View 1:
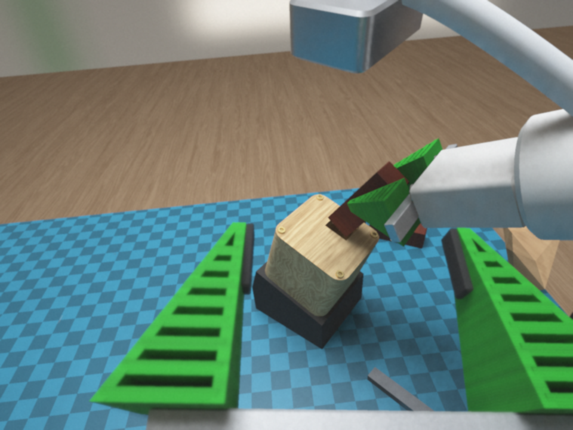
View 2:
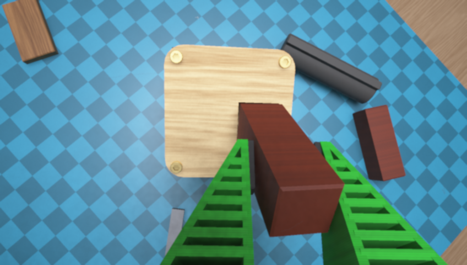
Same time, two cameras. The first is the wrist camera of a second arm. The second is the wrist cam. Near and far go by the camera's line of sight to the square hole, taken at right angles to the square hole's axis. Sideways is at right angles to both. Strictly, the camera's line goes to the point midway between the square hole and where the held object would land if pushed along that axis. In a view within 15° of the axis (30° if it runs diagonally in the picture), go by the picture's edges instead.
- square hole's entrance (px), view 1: [342, 226]
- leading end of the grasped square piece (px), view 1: [342, 221]
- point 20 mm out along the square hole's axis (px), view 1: [350, 208]
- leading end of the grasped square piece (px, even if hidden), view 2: [258, 122]
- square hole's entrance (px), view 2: [257, 122]
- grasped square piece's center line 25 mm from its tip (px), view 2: [273, 151]
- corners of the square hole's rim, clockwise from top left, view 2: [238, 102], [278, 103], [276, 143], [236, 142]
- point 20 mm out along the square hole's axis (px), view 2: [266, 131]
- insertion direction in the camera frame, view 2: [-0.10, -0.21, 0.97]
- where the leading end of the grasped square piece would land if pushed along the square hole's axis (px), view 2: [256, 120]
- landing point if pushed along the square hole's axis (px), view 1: [340, 225]
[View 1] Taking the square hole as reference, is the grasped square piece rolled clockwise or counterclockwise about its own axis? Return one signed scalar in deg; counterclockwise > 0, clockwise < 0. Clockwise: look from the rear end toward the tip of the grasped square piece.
0
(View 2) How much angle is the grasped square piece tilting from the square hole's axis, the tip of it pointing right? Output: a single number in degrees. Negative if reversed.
-4
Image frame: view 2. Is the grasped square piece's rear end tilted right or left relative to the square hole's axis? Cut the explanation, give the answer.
right
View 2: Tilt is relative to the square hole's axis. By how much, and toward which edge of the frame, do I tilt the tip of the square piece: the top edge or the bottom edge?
17° toward the bottom edge
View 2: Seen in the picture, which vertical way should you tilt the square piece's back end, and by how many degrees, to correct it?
Up, 17°
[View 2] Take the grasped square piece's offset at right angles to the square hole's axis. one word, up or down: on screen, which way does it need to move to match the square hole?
down
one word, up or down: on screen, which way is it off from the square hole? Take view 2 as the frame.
up
